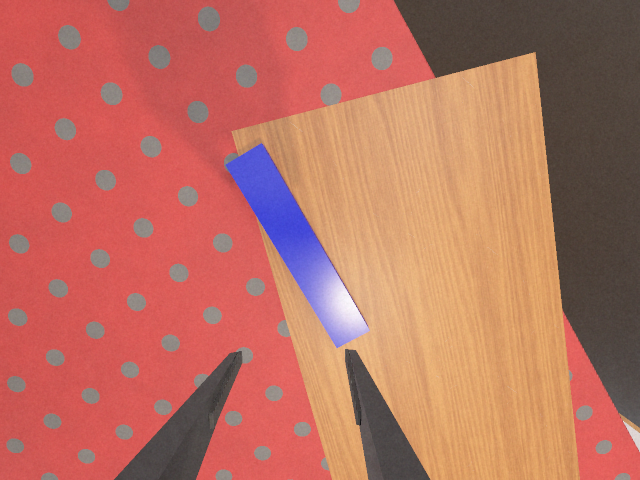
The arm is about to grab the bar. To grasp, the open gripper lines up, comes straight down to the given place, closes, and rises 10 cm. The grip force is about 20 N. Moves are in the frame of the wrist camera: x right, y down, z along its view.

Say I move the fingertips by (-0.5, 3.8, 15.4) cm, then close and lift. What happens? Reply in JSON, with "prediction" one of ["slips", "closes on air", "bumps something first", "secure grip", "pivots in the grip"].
{"prediction": "bumps something first"}

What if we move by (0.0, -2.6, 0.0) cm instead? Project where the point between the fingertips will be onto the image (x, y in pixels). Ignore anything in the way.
(293, 294)

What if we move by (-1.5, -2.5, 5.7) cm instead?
(279, 277)

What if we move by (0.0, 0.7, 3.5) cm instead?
(299, 340)

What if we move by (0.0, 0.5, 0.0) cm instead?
(293, 366)

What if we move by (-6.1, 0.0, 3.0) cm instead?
(183, 331)

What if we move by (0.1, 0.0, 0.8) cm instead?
(297, 348)
